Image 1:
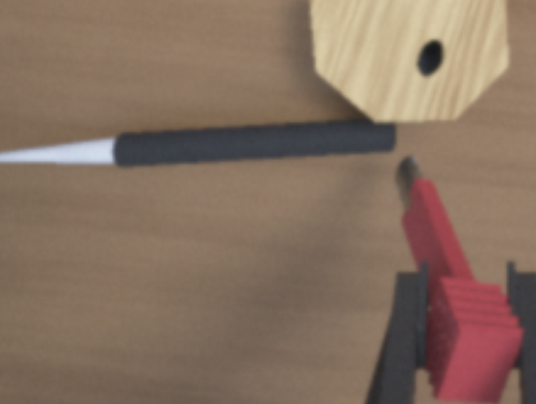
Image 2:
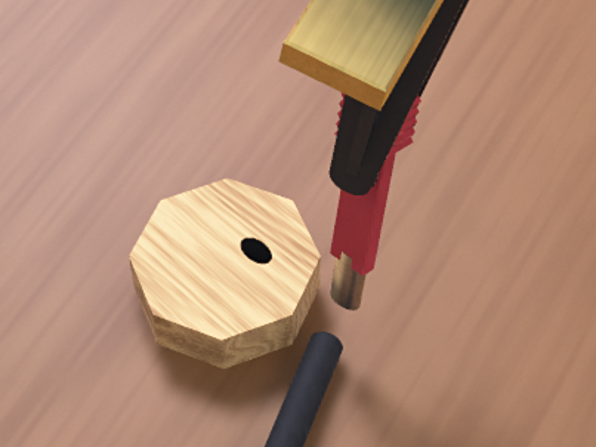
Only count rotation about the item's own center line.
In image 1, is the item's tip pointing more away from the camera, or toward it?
Away
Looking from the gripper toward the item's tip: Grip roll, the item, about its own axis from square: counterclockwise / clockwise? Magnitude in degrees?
19° clockwise
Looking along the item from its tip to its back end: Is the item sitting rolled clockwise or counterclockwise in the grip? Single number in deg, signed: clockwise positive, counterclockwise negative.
-19
